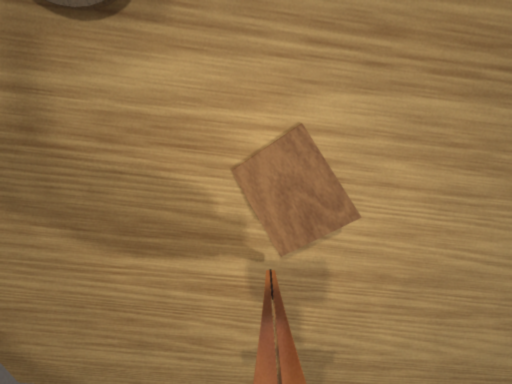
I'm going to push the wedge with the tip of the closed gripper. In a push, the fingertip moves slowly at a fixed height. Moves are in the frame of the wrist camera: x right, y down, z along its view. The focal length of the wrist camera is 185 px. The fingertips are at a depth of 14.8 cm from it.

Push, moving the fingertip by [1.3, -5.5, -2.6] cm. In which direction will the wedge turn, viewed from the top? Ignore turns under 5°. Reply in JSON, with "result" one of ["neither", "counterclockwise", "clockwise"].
{"result": "clockwise"}
